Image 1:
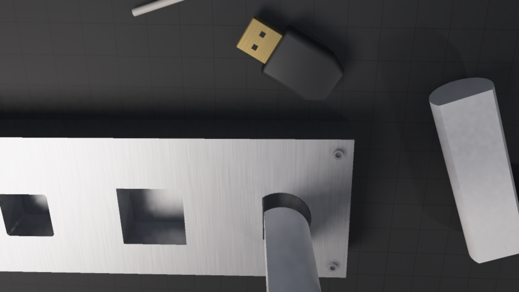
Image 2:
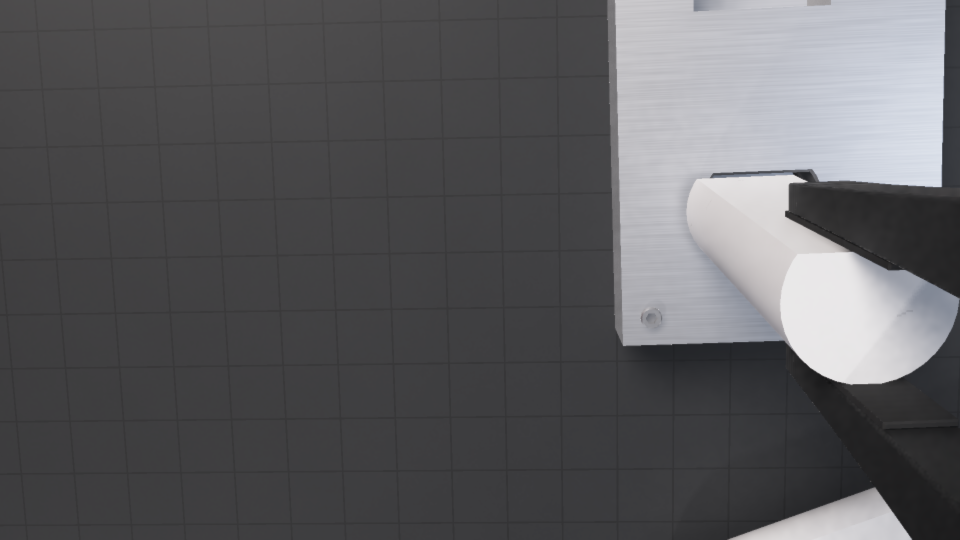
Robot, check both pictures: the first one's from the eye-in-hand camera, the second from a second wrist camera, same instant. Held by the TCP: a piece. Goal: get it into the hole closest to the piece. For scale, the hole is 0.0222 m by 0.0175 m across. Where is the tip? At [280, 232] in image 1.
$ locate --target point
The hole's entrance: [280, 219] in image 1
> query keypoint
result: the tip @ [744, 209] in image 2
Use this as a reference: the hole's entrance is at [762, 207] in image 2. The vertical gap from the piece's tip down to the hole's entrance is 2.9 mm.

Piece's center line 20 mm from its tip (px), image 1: [283, 264]
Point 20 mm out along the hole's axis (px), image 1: [279, 250]
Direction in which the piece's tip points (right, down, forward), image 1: [-0.02, -0.41, 0.91]
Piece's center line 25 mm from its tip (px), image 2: [778, 234]
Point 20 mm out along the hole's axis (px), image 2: [789, 217]
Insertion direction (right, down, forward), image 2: [0.04, -0.15, 0.99]
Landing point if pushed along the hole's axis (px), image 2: [741, 208]
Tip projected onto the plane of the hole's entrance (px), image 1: [280, 227]

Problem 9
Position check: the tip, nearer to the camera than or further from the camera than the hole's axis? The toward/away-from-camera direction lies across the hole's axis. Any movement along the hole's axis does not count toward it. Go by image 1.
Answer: Further

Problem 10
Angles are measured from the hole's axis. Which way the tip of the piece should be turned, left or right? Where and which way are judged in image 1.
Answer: It should be turned to the right.

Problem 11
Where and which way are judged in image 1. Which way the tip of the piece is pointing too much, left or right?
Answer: It points too much to the left.

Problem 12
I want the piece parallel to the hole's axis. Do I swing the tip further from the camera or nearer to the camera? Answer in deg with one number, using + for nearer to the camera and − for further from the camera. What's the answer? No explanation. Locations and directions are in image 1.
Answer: 1

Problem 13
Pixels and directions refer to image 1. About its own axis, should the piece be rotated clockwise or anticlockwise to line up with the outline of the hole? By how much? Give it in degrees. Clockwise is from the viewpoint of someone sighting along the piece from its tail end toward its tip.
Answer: 0°

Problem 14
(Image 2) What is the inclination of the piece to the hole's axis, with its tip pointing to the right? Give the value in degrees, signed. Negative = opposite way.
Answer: -1

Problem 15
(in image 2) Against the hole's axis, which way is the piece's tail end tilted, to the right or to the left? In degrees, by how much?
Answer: 1° right
